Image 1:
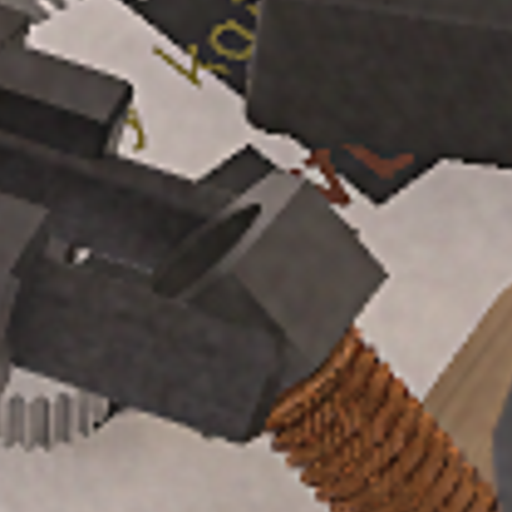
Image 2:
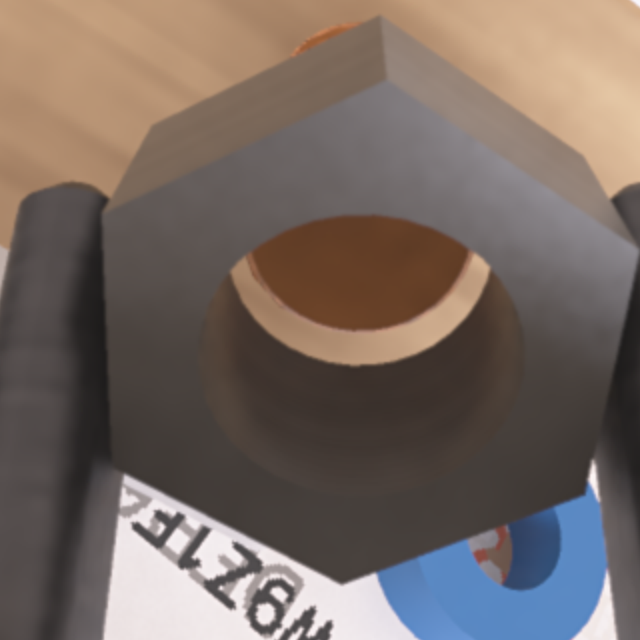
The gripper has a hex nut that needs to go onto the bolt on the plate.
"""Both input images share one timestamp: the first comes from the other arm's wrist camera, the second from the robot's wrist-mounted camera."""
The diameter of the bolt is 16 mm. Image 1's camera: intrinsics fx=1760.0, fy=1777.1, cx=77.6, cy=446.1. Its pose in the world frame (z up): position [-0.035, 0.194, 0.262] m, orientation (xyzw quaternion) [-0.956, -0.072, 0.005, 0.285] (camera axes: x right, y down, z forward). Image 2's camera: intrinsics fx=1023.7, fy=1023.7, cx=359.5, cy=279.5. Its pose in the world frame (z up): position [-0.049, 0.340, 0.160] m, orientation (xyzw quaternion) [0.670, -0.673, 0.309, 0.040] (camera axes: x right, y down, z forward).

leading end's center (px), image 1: (281, 350)
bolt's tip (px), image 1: (296, 367)
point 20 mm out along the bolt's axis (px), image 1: (177, 228)
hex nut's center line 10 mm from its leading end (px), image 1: (222, 281)
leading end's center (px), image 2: (360, 251)
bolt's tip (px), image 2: (360, 234)
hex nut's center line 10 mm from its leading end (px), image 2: (361, 330)
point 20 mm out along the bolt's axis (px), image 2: (360, 407)
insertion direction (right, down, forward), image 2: [0.00, -0.45, 0.89]
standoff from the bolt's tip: 2.5 mm
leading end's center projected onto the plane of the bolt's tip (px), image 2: (360, 234)
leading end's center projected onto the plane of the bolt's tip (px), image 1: (296, 367)
